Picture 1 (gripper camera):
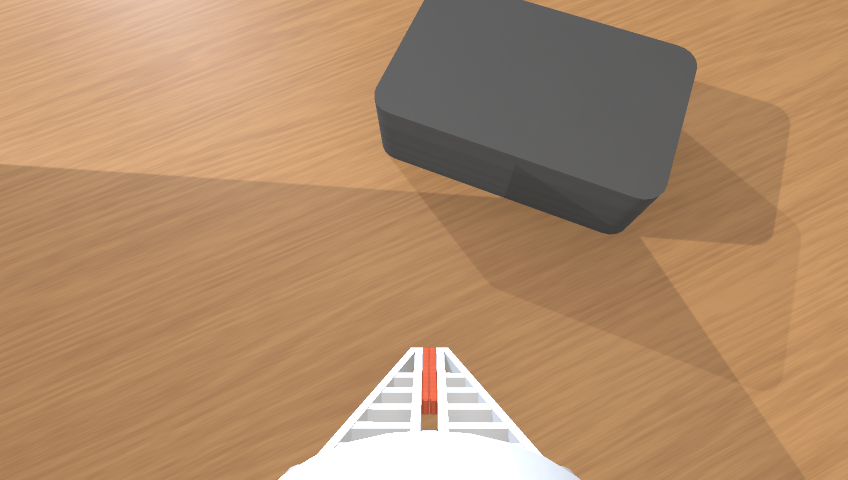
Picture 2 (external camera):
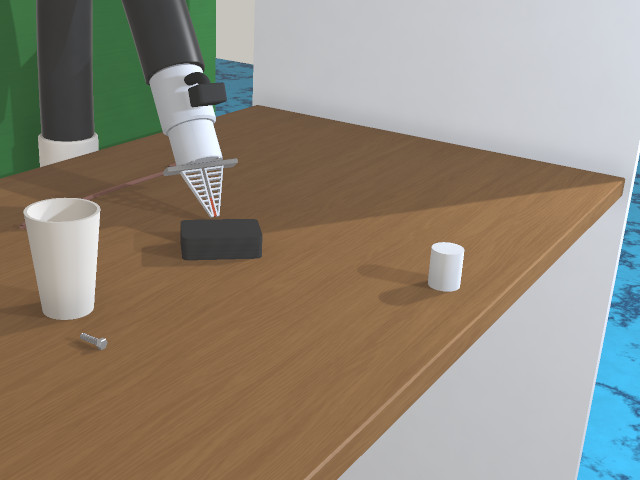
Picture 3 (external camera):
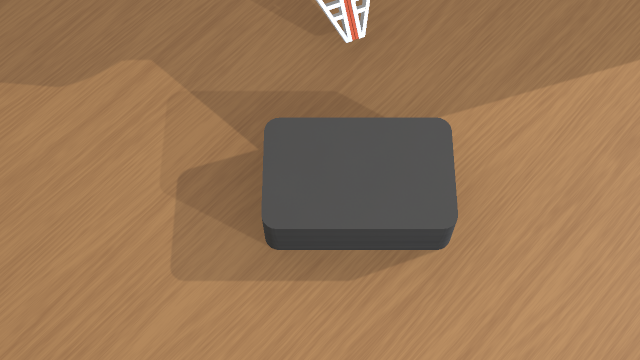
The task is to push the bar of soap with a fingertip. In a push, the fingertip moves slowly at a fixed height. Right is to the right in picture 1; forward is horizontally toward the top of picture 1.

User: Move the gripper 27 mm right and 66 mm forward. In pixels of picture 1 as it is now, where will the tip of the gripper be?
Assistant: (509, 153)

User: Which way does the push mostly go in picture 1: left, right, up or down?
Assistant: up

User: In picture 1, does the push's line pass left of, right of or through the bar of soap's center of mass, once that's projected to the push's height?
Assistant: Through it

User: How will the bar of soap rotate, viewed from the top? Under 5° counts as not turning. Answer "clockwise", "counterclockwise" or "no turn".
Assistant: no turn

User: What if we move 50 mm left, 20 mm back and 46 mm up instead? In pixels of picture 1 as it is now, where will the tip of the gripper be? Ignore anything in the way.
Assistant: (154, 436)

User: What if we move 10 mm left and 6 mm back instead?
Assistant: (395, 374)
